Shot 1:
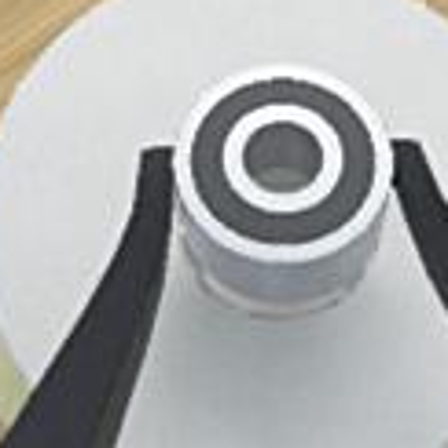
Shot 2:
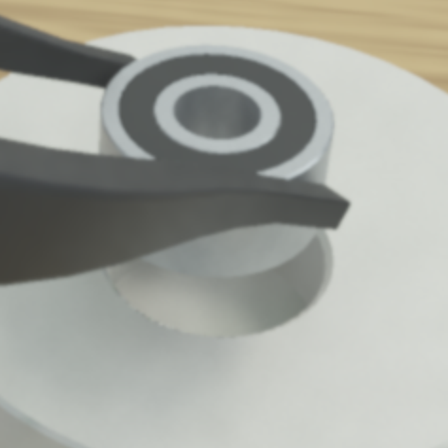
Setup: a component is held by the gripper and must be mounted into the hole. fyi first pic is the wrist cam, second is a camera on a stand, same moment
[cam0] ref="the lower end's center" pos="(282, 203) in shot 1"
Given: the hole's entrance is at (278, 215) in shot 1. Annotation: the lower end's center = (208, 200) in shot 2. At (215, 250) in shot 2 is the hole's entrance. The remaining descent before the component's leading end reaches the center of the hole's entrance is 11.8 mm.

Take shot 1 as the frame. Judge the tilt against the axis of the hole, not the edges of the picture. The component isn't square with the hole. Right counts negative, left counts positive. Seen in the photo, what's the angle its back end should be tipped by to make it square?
-2°
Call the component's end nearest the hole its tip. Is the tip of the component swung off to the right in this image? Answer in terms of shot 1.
Yes.
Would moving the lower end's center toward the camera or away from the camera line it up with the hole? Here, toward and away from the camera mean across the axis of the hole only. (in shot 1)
Away
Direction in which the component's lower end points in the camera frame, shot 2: [-0.04, 0.76, 0.65]
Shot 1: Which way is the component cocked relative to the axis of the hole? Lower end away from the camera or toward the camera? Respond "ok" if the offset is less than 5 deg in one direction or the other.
ok
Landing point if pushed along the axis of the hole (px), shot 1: (279, 232)
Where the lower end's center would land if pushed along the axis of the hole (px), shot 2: (202, 260)
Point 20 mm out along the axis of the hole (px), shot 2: (227, 146)
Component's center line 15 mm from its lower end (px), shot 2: (217, 115)
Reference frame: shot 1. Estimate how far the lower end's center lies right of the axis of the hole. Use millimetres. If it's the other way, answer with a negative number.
0
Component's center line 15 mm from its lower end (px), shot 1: (282, 158)
